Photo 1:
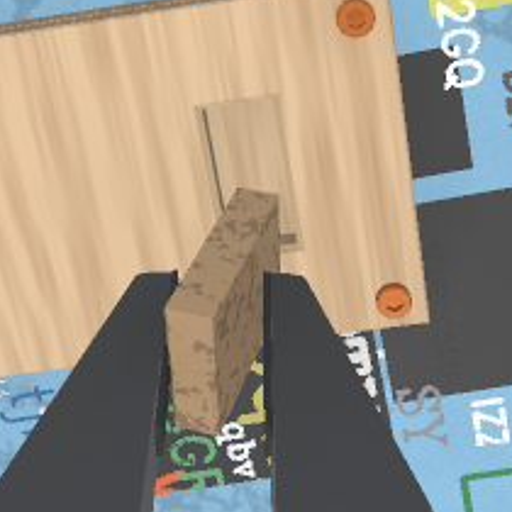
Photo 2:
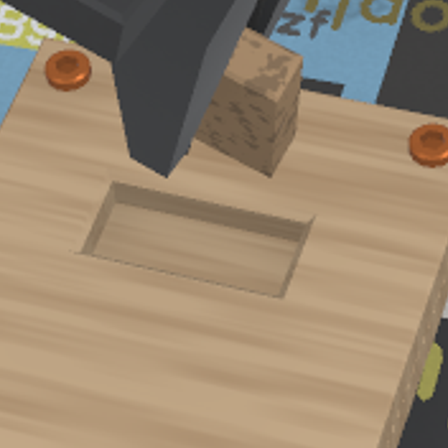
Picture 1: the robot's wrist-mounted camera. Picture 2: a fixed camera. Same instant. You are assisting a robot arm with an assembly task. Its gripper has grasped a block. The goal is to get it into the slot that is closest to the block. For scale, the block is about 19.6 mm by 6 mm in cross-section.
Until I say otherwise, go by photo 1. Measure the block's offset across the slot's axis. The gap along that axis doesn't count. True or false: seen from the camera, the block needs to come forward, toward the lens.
True
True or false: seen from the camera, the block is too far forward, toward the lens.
False
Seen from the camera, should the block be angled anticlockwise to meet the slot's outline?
Yes
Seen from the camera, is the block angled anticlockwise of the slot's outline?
No
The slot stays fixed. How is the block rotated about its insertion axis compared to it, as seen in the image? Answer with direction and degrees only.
clockwise 11 degrees
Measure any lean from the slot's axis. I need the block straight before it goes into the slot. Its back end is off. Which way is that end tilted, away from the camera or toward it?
Away from the camera.
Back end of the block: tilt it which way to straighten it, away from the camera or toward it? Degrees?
Toward the camera, 16°
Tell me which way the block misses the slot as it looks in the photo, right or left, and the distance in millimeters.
Right, 3 millimeters
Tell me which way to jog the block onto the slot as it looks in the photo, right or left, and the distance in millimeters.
Left, 3 millimeters
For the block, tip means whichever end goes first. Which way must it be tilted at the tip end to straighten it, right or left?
left
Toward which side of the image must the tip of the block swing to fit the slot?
Left
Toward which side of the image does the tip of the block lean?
Right
